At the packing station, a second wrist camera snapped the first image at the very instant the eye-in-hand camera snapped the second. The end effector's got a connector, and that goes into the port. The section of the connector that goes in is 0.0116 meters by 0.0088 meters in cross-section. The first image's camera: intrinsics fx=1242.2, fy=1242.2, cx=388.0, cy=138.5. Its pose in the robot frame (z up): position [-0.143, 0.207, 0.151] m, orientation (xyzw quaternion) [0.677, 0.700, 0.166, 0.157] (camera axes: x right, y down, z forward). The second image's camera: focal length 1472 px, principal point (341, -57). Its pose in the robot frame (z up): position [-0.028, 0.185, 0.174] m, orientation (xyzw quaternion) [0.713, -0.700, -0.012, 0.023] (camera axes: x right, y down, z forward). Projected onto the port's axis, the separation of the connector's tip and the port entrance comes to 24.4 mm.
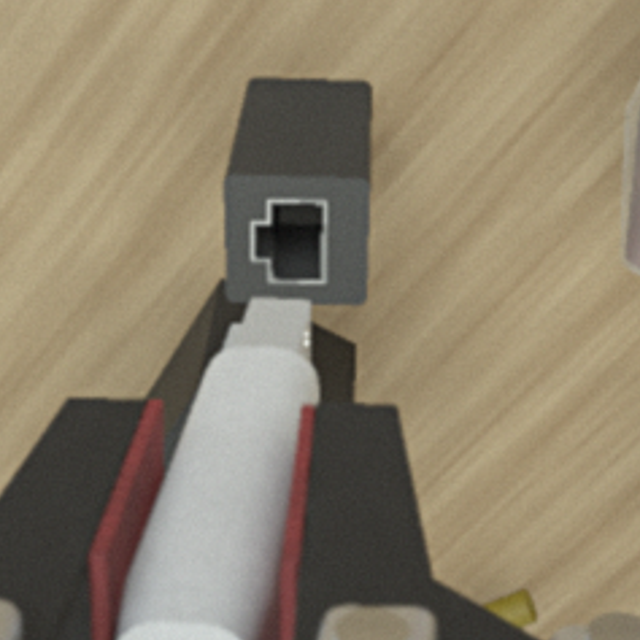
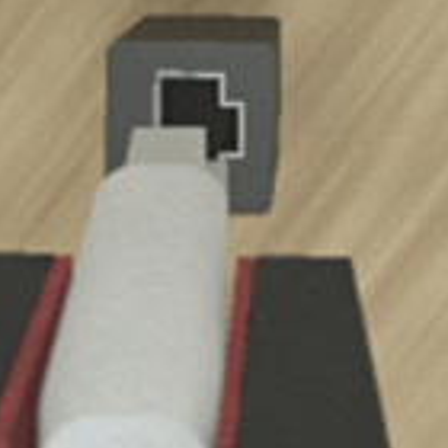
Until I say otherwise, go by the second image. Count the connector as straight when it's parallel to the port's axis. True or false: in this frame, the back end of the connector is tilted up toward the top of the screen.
False
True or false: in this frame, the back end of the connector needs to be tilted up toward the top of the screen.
True
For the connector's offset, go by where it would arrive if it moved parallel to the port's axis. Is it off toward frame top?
No
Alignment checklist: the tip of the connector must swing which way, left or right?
right
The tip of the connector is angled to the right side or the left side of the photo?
It is angled to the left side.
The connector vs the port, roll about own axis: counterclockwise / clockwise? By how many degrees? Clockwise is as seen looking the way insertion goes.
0°
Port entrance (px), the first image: (296, 242)
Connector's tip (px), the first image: (281, 345)
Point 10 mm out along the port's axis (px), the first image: (291, 283)
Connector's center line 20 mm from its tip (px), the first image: (255, 439)
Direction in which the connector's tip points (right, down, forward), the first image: [0.04, -0.30, 0.95]
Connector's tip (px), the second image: (169, 184)
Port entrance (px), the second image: (189, 128)
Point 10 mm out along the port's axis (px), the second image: (181, 145)
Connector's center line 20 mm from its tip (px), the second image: (157, 272)
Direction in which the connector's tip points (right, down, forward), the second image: [-0.07, -0.20, 0.98]
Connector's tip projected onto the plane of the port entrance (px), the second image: (191, 138)
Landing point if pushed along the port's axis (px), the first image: (294, 234)
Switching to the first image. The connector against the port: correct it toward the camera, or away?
away
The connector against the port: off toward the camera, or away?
toward the camera
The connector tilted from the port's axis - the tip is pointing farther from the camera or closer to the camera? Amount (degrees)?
8° farther
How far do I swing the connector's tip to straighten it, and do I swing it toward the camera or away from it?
8°, toward the camera
